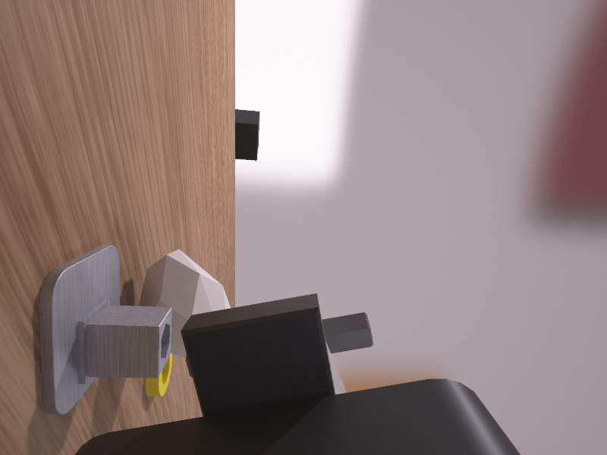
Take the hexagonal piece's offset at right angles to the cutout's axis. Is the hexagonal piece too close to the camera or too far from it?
Too close
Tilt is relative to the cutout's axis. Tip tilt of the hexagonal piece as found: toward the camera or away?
As found, the tip is tilted 11° away from the camera.
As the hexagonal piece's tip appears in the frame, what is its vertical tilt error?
Tip tilted down
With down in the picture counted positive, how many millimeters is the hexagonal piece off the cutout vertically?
7.7 mm
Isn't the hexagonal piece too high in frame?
No
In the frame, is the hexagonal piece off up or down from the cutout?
down
